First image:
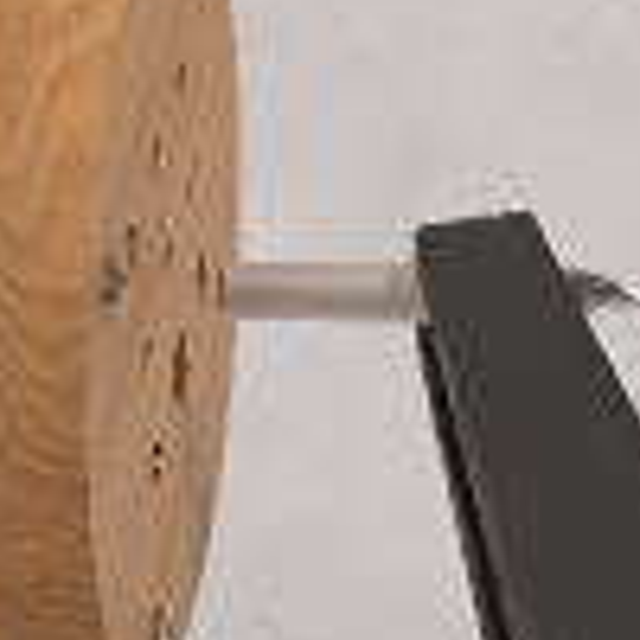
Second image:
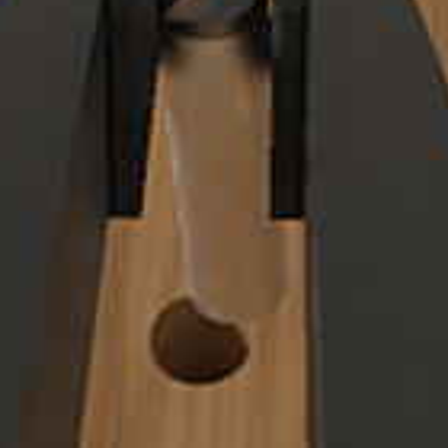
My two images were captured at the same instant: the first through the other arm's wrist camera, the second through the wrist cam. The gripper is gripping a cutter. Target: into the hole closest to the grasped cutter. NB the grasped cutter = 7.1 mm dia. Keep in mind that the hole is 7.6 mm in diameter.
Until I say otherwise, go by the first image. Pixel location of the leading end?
x=222, y=290
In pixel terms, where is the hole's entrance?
x=168, y=270
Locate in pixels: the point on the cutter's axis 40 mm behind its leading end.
x=557, y=295
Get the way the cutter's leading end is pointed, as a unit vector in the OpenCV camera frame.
[-0.97, 0.01, 0.24]
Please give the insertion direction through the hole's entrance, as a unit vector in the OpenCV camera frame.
[-0.98, -0.03, 0.20]
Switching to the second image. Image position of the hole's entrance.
x=201, y=338
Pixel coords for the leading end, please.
x=238, y=285
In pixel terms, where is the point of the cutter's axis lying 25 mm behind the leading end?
x=216, y=47
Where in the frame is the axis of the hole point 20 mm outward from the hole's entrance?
x=198, y=161
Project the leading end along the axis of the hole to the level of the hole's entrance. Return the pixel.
x=238, y=339
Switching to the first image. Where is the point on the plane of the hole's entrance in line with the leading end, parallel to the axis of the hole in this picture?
x=170, y=287
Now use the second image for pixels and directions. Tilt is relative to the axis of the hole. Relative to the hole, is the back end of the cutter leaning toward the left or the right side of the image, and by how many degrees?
Toward the left side, 3 degrees
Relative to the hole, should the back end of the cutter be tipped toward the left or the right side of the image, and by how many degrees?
Toward the right side, 3 degrees
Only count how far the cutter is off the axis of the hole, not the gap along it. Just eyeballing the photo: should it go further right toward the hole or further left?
It should go further left.
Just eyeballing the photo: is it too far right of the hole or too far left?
It's too far right.
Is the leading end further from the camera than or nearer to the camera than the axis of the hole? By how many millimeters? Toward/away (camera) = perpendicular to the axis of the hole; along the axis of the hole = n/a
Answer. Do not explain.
0 mm
